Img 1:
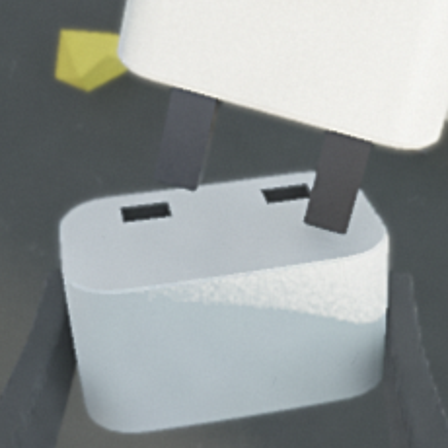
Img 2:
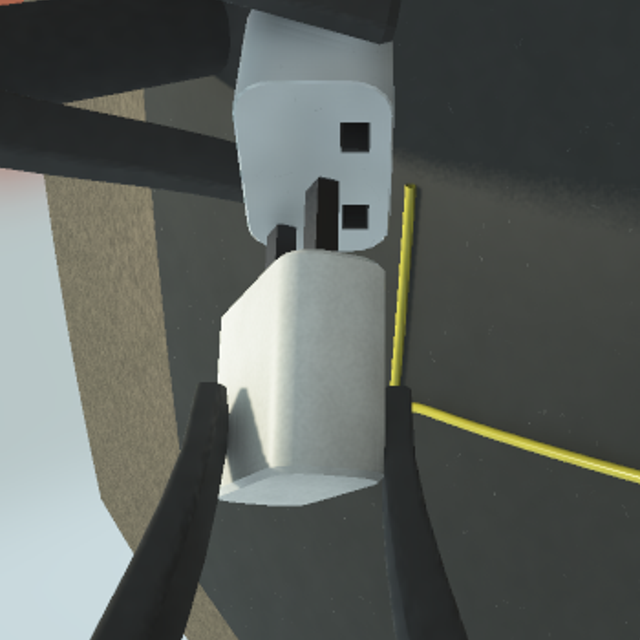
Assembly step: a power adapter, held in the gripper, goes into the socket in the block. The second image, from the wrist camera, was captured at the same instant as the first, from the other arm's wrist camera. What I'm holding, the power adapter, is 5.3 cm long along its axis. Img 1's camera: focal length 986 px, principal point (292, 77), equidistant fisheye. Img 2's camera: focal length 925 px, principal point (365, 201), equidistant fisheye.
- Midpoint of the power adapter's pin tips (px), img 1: (251, 204)
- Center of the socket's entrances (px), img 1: (217, 202)
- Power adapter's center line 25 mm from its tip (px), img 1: (291, 38)
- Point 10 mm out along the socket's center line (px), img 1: (213, 143)
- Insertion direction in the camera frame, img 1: [0.03, 0.94, 0.35]
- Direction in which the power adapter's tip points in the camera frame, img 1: [-0.23, 0.93, 0.28]
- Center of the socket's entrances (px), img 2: (355, 179)
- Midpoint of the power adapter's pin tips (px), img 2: (301, 208)
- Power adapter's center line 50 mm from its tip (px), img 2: (291, 477)
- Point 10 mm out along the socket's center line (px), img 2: (354, 220)
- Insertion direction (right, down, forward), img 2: [0.01, -0.75, 0.66]
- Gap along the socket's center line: 4.3 mm
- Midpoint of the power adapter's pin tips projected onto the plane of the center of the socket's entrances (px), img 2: (302, 191)
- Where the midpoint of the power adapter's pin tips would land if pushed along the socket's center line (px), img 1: (252, 230)
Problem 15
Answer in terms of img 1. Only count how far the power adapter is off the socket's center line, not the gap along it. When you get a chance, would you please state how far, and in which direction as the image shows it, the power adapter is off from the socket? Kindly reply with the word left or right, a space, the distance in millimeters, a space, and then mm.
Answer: right 5.0 mm
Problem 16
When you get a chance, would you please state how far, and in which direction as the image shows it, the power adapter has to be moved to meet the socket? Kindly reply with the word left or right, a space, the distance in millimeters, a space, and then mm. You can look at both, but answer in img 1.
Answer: left 5.0 mm
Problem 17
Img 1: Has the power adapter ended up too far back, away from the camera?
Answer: No
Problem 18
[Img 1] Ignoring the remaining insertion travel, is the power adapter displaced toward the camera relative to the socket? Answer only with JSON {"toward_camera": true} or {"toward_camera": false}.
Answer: {"toward_camera": true}
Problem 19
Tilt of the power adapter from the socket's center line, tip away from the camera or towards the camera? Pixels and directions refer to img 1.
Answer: Towards
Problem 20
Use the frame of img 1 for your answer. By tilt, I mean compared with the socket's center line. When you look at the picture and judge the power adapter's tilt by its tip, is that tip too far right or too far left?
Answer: The tip is too far left.
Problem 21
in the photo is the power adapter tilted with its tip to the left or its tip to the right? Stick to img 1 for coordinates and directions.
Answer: left
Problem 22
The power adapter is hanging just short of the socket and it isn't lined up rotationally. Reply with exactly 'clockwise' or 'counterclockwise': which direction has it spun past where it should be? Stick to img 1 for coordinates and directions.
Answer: clockwise
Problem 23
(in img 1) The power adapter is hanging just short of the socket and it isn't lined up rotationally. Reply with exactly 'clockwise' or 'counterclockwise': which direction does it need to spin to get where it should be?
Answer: counterclockwise
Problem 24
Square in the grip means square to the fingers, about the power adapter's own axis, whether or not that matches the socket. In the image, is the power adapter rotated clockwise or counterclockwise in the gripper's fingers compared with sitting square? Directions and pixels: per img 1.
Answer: clockwise
